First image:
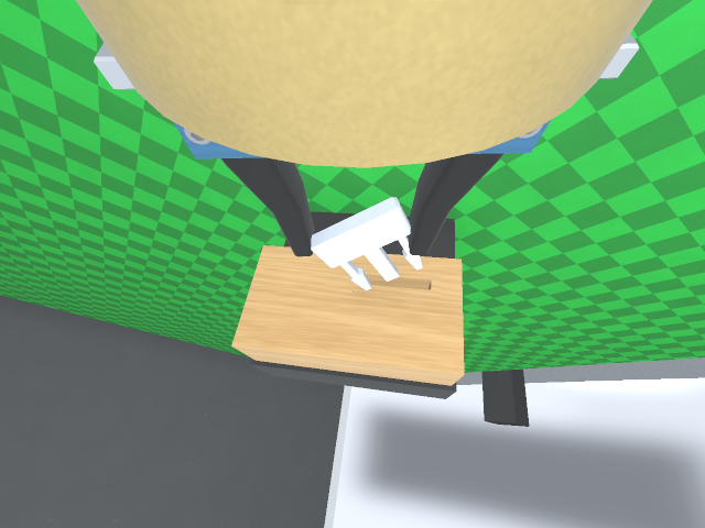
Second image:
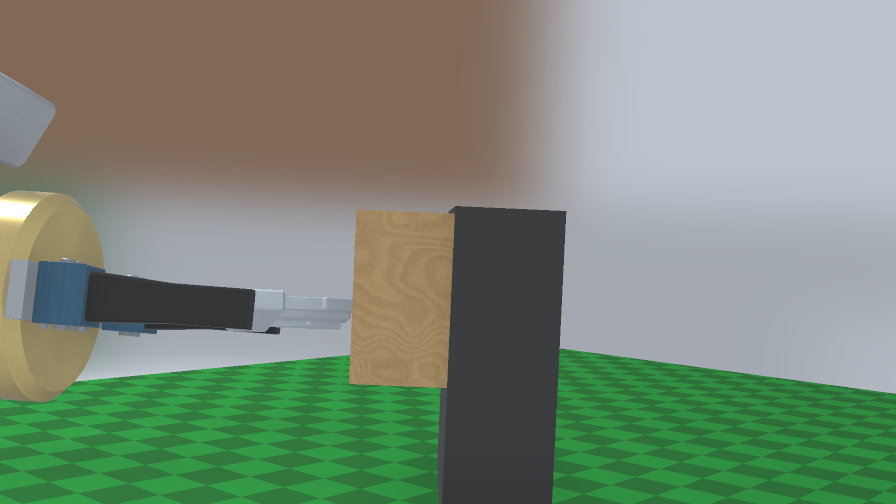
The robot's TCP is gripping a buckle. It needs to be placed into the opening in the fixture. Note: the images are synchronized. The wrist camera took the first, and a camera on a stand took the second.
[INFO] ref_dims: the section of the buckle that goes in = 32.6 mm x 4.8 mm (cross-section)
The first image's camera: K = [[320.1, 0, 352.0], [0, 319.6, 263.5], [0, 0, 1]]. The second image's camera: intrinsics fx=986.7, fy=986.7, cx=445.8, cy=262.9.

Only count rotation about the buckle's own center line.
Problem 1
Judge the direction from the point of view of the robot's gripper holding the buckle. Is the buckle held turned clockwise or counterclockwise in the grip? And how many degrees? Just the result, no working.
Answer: counterclockwise, 11.7°
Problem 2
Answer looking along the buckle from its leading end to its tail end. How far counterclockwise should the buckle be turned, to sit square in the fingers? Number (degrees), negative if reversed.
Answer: +11.7
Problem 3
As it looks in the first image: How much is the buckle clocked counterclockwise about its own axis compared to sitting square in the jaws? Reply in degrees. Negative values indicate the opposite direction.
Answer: +11.7
